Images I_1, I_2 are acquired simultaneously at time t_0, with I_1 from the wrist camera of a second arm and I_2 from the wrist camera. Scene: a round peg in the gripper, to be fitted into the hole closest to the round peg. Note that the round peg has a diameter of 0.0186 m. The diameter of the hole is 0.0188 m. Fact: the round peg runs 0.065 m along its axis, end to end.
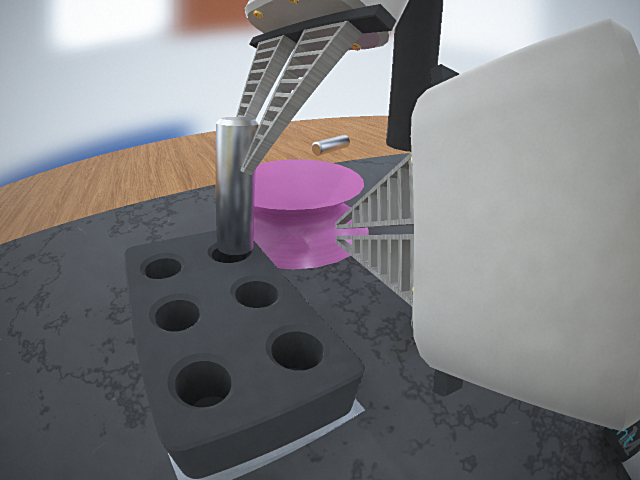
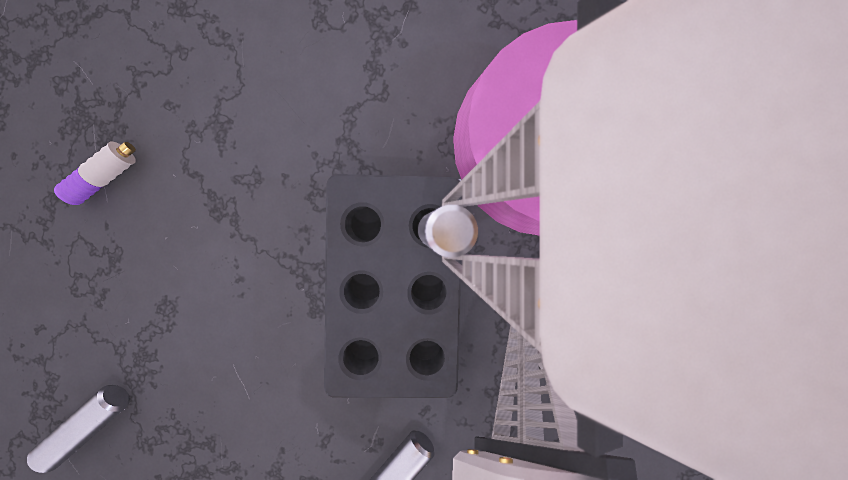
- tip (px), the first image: [235, 249]
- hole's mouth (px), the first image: [229, 250]
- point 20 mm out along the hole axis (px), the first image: [228, 215]
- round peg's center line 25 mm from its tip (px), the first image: [235, 202]
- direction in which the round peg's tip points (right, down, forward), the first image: [-0.11, 0.88, 0.46]
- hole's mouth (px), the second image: [430, 225]
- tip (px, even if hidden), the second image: [435, 229]
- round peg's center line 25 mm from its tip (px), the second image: [440, 230]
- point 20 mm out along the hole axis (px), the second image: [433, 226]
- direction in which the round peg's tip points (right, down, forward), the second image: [-0.06, -0.03, 1.00]
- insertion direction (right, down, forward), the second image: [-0.04, -0.04, 1.00]
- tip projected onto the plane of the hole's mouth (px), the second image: [435, 229]
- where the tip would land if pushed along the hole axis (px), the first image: [235, 251]
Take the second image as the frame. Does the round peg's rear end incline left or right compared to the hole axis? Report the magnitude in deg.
right, 1 deg
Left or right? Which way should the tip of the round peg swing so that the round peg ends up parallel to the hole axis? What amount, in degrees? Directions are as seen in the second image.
right, 1 deg
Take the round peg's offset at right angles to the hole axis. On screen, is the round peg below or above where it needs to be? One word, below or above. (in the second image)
below
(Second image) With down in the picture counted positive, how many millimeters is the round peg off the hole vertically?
2 mm
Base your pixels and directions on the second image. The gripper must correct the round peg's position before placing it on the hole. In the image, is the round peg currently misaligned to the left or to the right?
To the right
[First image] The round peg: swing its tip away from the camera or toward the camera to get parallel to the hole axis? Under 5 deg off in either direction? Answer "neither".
neither
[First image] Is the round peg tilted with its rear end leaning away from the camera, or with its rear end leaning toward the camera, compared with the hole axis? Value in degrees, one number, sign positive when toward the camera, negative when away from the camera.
-1
